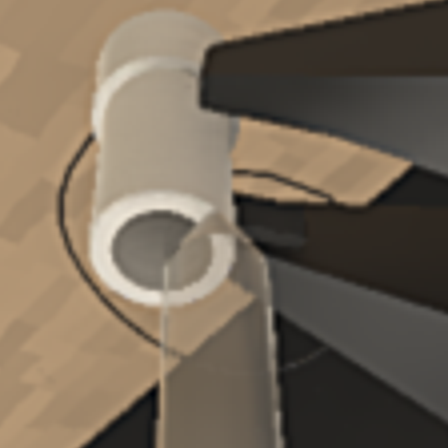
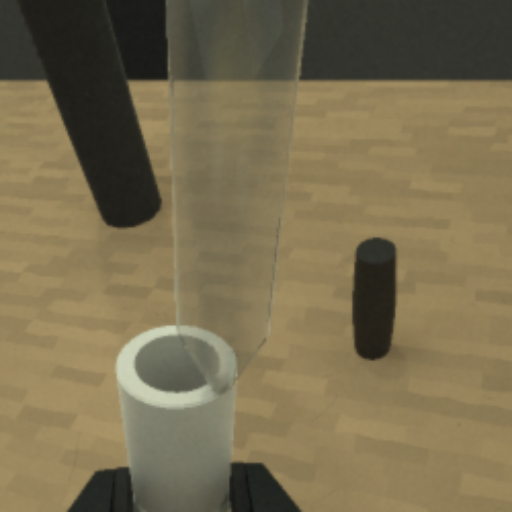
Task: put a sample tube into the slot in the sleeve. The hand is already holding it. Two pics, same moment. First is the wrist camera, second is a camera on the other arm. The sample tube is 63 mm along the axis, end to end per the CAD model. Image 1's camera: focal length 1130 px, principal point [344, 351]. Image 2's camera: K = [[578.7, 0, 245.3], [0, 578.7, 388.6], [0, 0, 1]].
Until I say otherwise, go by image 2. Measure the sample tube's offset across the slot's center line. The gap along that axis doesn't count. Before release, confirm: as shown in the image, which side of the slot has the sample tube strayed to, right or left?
Right
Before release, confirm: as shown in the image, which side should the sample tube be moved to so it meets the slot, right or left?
Left
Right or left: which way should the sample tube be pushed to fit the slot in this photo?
It should be pushed to the left.
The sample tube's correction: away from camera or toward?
Away from the camera.
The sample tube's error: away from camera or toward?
Toward the camera.
